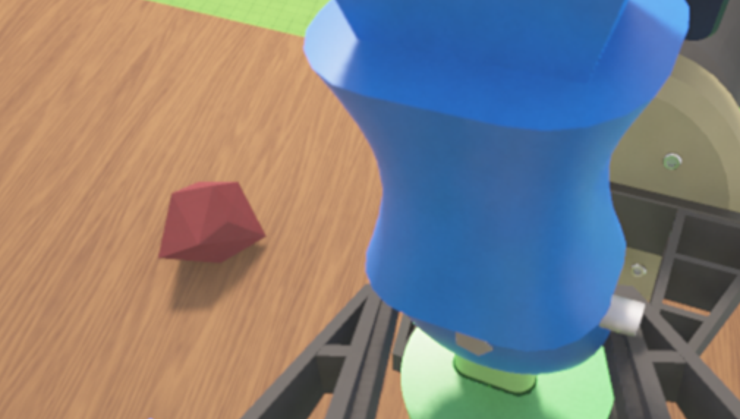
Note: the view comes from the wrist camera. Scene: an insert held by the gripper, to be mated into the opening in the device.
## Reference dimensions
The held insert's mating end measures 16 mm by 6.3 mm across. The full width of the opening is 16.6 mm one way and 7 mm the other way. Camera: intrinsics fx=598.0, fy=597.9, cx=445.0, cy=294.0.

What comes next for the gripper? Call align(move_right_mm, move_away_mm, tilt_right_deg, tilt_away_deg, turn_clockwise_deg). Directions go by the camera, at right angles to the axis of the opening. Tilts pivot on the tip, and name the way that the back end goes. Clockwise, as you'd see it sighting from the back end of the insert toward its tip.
align(0.0, 0.0, 0, 0, 0)
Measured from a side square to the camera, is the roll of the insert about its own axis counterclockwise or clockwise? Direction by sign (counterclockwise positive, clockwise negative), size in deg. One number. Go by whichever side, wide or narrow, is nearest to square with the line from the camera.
-21
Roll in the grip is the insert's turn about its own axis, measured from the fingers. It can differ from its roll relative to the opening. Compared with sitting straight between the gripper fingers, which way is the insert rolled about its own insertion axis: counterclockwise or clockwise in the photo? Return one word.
clockwise
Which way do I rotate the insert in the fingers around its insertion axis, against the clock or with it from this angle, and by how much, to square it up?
Against the clock, 21°
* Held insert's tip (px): (494, 370)
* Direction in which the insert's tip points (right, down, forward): [0.07, 0.59, 0.80]
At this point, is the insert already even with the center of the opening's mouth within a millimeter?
Yes
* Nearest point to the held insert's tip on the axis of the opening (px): (494, 370)
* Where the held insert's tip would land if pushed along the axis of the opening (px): (494, 370)
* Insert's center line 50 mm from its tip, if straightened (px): (495, 173)
